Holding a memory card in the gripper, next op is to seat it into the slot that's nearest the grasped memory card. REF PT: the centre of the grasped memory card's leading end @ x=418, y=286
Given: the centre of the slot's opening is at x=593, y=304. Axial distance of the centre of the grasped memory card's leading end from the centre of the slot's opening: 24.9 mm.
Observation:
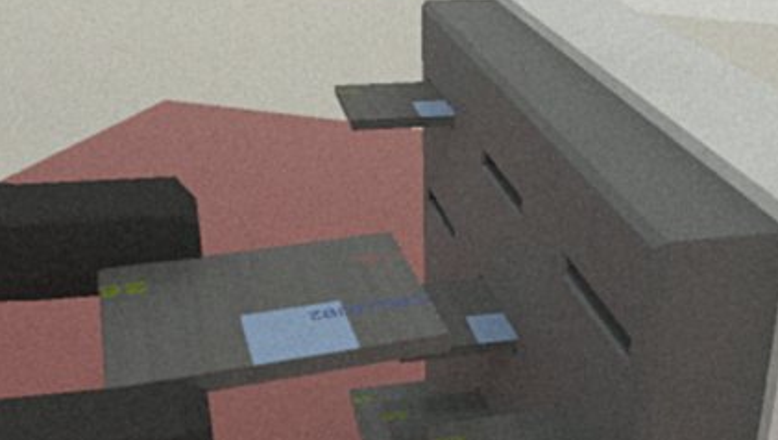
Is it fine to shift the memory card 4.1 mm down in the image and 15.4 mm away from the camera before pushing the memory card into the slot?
Not yet. Tilt the memory card's tail end 3.2 deg up in the image and 2.6 deg away from the camera, pivoting on its leading end. Roll it 2.5 deg counterclockwise, as seen from its tail end. Then make that move, and guide it straight in.
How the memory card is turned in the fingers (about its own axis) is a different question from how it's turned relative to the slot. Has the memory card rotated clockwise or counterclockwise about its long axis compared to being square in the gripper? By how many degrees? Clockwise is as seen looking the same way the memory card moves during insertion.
14.3 deg counterclockwise
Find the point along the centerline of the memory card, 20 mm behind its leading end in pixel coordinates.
x=228, y=314
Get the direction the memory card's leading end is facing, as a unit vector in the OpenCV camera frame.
[0.94, -0.16, 0.32]
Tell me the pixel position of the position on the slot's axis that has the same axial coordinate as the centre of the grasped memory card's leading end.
x=400, y=324
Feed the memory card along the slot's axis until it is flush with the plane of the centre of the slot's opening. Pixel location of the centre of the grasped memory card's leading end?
x=634, y=266
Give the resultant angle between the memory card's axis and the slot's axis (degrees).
4.1
